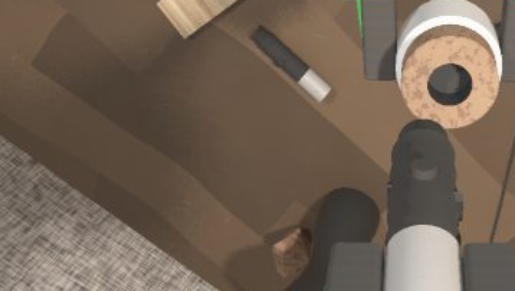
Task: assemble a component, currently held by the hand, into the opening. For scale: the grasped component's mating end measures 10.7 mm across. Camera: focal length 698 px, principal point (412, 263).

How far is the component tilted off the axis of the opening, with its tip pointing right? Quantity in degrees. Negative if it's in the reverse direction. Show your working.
Tip at (423, 140)
30 mm back along its center line: (423, 223)
If it were straight, that would be at (423, 223)
The difference has a component of 0.0 px left
At about 5.64 px/mm, that's 0.0 / 5.64 = 0.0 mm
Its back end leans asin(0.0 / 30) = 0° that way
Answer: 0

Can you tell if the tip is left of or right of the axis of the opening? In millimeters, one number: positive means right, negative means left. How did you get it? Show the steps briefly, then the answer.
Tip at (423, 140), opening at (449, 85)
Gap along the axis ≈ 26.2 mm
Pushed straight in, it lands at (423, 87)
Its miss has a component of 26.8 px left
Scale that way ≈ 4.17 px/mm
Offset = 26.8 / 4.17 = 6.4 mm
Answer: -6.4

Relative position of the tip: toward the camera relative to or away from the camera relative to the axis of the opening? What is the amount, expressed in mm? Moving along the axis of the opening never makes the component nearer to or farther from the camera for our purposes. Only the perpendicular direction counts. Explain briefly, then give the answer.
Tip at (423, 140), opening at (449, 85)
Gap along the axis ≈ 26.2 mm
Pushed straight in, it lands at (423, 87)
Its miss has a component of 0.8 px away from the camera
Scale that way ≈ 3.92 px/mm
Offset = 0.8 / 3.92 = 0.2 mm
Answer: Away, 0.2 mm

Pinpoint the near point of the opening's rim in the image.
(449, 63)

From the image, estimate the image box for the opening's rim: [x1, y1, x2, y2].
[427, 63, 472, 106]

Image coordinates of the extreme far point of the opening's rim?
(450, 106)

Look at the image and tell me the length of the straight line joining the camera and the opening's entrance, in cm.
17.3 cm

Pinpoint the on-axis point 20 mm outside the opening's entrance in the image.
(452, 124)
